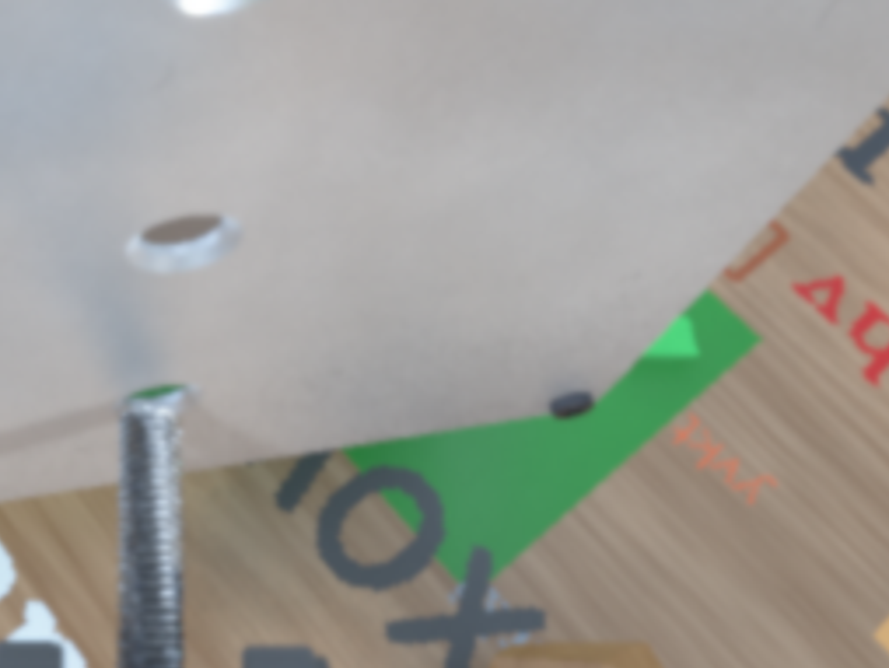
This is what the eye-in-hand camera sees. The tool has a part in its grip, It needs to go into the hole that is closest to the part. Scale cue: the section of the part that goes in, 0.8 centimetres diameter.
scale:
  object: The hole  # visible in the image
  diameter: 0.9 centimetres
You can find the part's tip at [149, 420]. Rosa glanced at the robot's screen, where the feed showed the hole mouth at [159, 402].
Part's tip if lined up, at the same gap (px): [163, 422]
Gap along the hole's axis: 3 mm
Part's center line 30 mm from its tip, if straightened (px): [197, 667]
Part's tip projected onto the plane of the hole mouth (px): [146, 401]
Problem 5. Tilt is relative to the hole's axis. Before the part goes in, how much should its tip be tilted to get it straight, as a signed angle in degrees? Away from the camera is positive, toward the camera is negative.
-12.4°
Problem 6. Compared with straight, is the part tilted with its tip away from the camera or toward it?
It's tilted with its tip away from the camera.
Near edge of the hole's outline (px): [157, 390]
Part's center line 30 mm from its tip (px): [150, 655]
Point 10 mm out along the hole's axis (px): [174, 477]
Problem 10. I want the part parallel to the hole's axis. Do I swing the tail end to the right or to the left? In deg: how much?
Right, 9.2°
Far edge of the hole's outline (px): [161, 414]
